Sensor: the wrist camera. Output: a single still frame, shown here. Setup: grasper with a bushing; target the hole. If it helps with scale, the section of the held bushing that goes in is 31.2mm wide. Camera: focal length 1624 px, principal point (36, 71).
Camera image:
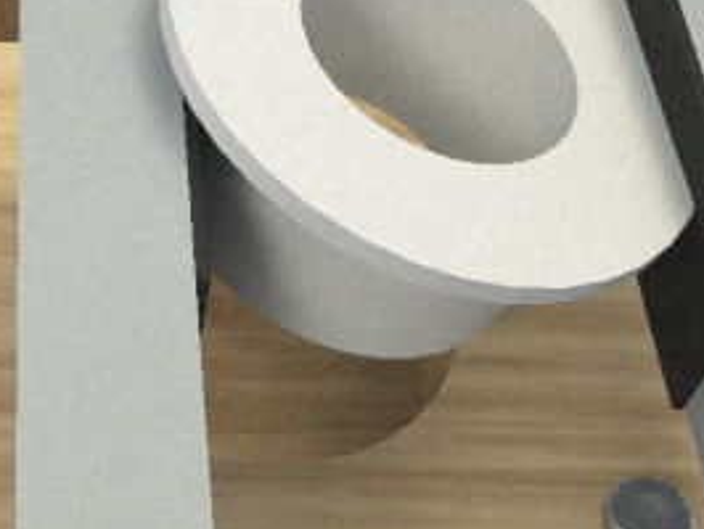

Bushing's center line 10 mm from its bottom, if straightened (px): (359, 116)
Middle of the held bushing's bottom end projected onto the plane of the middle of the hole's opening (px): (320, 270)
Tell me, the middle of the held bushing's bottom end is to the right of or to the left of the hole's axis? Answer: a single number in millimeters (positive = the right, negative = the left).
3.3
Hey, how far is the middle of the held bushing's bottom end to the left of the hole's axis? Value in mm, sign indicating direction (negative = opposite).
-3.3
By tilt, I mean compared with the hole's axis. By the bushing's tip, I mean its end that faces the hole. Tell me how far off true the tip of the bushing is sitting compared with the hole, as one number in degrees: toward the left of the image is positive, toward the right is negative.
13.9°
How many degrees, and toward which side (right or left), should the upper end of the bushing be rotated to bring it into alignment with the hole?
13.9° to the left
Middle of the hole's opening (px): (275, 293)
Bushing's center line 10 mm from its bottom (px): (392, 115)
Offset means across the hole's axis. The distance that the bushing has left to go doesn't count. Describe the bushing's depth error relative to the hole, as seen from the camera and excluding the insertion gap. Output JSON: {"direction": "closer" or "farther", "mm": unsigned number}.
{"direction": "farther", "mm": 3.5}
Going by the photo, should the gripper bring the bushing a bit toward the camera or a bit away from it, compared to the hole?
A bit toward the camera, 3.5 mm.
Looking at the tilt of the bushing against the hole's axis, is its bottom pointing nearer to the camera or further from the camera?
Nearer
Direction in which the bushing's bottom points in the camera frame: [-0.26, 0.64, 0.72]
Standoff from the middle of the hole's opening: 12.1 mm
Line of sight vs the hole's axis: 32.3 deg
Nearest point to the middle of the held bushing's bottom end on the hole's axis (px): (292, 215)
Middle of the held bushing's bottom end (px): (340, 191)
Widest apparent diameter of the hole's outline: 369 px
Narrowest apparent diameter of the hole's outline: 308 px
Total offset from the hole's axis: 4.8 mm
